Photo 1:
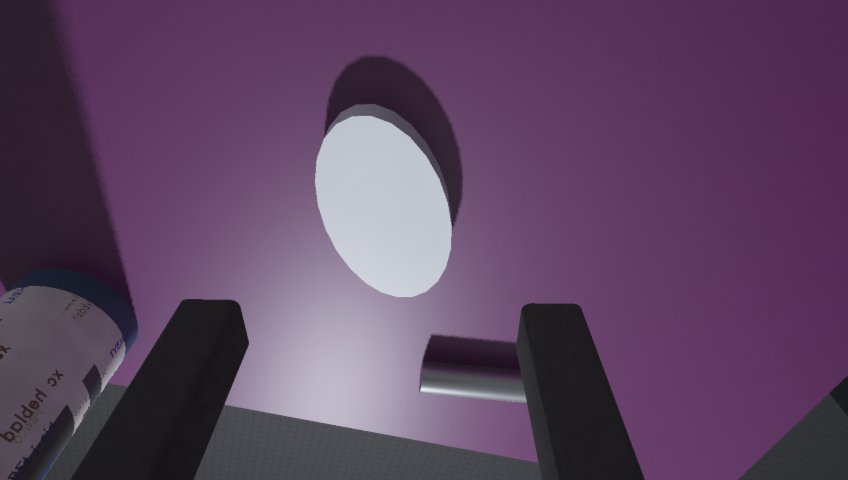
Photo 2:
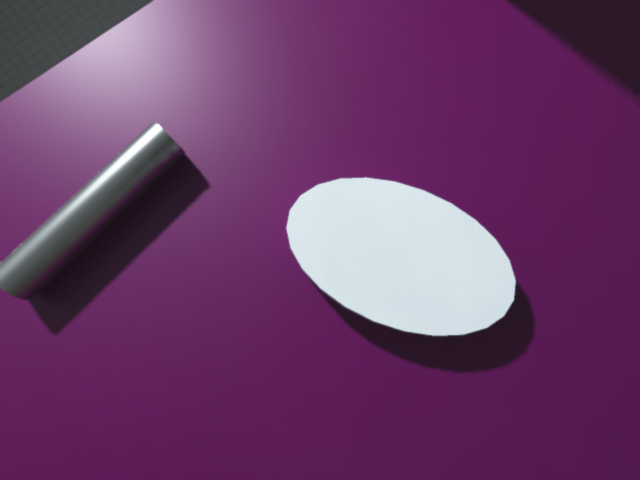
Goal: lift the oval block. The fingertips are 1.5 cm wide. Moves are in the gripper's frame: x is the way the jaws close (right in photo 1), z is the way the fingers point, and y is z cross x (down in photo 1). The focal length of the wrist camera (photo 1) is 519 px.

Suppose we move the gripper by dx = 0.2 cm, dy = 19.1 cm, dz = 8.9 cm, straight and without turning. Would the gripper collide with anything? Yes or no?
No

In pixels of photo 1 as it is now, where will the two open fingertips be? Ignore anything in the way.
[356, 466] and [464, 467]
